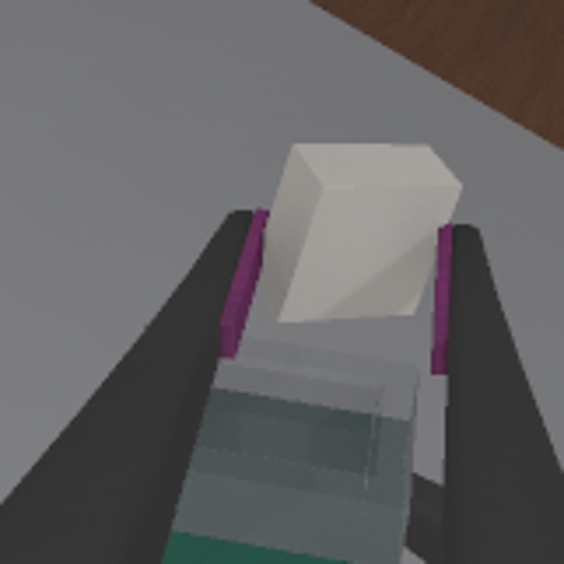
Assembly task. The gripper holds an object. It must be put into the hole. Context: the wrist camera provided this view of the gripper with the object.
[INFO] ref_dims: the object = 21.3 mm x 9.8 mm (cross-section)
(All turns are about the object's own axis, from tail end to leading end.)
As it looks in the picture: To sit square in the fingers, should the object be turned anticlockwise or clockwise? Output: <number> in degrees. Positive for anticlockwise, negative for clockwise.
-32
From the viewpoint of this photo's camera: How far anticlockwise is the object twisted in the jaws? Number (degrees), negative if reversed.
32
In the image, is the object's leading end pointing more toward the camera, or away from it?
Away
